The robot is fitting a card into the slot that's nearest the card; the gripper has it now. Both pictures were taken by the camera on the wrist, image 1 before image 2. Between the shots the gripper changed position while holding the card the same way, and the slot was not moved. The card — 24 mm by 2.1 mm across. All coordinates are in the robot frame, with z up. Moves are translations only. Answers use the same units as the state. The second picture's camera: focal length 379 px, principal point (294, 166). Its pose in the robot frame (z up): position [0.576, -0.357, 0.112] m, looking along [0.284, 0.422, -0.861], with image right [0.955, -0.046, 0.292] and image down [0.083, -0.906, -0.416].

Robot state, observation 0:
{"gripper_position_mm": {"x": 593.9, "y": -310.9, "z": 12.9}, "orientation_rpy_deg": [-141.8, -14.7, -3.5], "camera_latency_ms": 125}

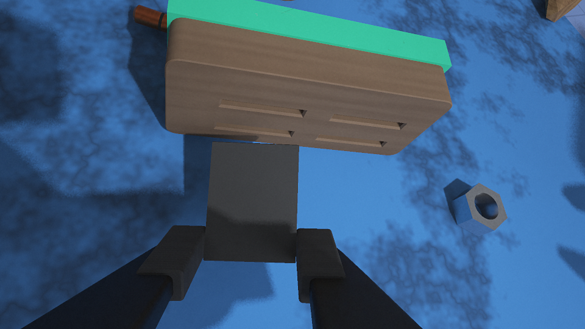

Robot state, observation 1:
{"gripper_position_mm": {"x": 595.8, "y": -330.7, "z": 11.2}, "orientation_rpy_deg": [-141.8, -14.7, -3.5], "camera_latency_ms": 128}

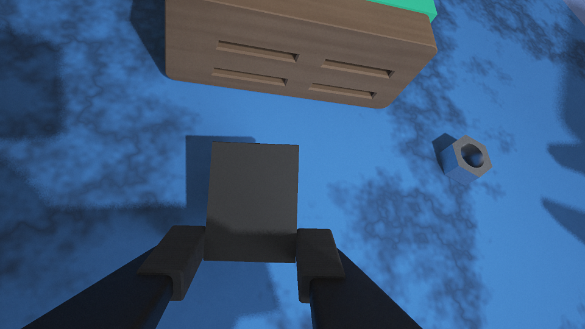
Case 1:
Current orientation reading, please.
[-141.8, -14.7, -3.5]
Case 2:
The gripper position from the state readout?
{"x": 595.8, "y": -330.7, "z": 11.2}
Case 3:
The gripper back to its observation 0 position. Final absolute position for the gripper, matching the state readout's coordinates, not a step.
{"x": 593.9, "y": -310.9, "z": 12.9}
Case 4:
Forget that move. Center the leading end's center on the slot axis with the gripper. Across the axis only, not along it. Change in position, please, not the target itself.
{"x": 0.6, "y": 0.0, "z": 0.9}
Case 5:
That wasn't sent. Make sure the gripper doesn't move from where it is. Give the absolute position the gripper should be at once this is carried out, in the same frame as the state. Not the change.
{"x": 595.8, "y": -330.7, "z": 11.2}
